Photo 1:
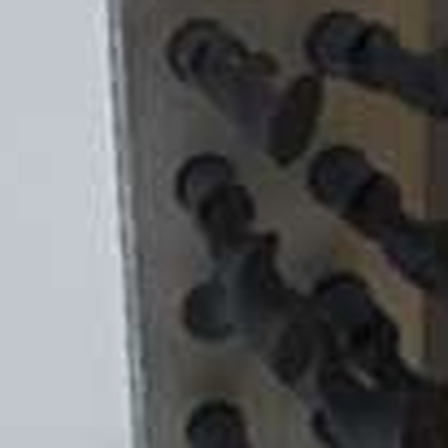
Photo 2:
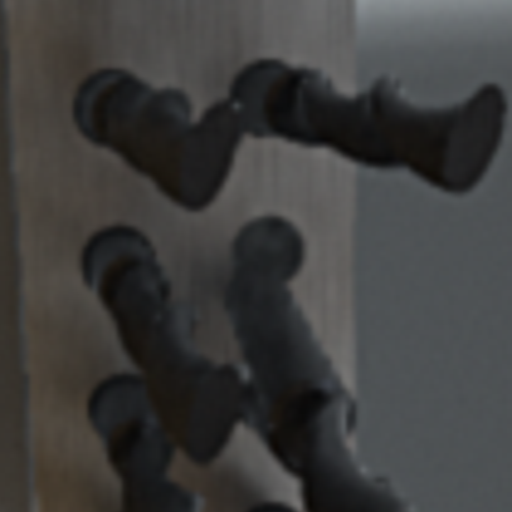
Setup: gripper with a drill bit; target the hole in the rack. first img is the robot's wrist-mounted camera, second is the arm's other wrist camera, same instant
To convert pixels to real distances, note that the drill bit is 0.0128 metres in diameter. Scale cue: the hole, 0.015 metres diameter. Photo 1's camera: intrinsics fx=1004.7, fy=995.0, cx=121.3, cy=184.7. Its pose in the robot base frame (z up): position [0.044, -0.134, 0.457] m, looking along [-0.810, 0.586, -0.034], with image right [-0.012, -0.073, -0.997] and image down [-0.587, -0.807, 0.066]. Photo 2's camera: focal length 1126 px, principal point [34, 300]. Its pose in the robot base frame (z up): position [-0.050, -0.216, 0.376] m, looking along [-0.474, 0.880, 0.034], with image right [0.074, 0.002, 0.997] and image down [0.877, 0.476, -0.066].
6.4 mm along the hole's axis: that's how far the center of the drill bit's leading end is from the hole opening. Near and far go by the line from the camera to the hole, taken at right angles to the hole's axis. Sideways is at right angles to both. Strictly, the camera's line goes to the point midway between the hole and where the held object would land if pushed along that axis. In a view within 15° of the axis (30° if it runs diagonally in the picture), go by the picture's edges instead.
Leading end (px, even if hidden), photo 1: [233, 290]
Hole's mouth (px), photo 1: [212, 311]
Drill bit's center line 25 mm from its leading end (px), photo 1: [263, 317]
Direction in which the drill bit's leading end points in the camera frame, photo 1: [-0.13, -0.11, 0.99]
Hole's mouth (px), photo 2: [268, 253]
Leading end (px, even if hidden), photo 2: [256, 297]
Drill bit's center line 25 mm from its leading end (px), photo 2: [278, 344]
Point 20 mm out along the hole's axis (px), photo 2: [295, 273]
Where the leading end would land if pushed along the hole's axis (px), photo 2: [248, 290]
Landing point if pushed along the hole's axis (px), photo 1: [228, 281]

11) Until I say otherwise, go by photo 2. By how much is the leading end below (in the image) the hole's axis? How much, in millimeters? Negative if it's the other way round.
7.4

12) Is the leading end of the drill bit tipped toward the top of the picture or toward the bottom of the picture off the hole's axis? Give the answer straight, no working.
Up

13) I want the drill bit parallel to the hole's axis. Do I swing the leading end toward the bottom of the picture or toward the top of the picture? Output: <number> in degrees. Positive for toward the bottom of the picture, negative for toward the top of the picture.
6

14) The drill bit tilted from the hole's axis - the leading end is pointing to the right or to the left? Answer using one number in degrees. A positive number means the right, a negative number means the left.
5
